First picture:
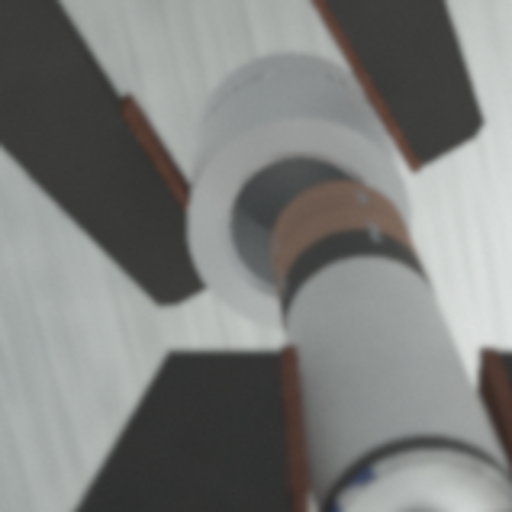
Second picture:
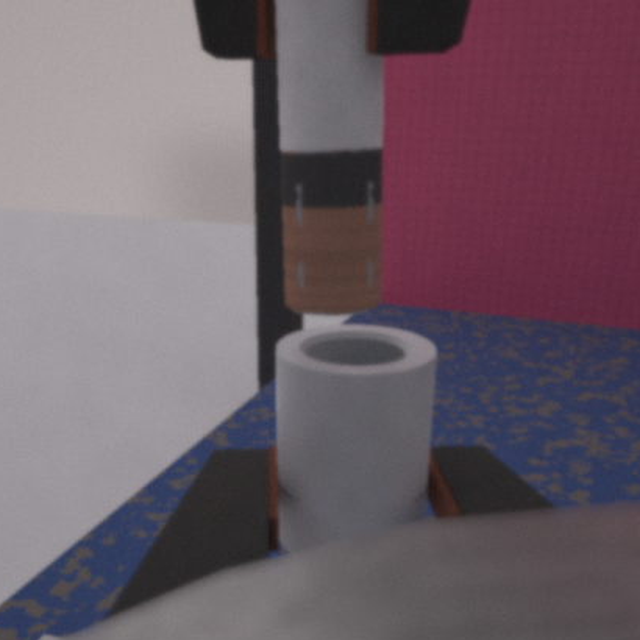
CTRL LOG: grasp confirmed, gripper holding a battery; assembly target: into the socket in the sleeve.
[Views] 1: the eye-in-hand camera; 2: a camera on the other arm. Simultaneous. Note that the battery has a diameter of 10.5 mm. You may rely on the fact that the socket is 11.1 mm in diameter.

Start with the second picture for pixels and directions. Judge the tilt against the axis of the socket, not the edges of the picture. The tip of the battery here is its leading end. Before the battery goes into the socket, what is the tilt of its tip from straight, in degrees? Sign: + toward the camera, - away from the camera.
+2°
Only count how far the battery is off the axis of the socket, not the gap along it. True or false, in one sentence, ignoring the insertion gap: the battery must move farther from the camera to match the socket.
False, it must not move farther from the camera.
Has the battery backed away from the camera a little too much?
Yes
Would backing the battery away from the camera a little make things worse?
Yes
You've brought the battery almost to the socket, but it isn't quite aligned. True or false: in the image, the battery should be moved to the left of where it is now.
False
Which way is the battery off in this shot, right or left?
It's off to the left.
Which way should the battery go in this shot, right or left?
It should go right.
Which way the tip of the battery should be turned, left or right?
It should be turned to the left.
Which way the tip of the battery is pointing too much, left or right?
It points too much to the right.
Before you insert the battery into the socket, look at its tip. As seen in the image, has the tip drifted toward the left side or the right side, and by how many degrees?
The right side, 2 degrees
